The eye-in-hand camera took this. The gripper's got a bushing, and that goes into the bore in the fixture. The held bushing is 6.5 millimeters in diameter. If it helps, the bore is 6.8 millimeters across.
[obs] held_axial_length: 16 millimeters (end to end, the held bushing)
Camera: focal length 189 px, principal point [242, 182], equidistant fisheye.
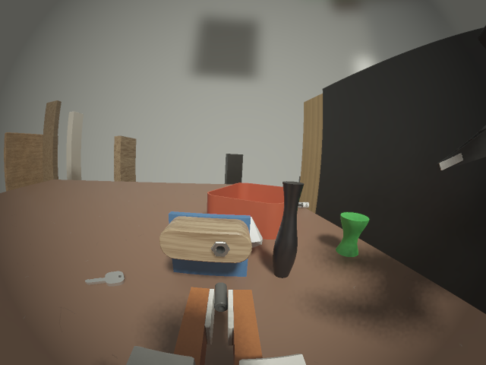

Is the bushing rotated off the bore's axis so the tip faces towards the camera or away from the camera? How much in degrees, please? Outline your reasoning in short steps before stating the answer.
If it were straight, the bushing would be seen about 40° from end-on
It's seen about 40° from end-on
Its tail end leans 40 - 40 = 0°
=> 0°
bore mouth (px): [220, 249]
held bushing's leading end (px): [220, 286]
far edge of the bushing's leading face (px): [220, 291]
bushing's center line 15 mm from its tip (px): [221, 306]
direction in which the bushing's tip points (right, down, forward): [-0.11, -0.15, 0.98]
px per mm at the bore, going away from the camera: 1.2
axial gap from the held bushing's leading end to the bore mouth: 43.0 mm
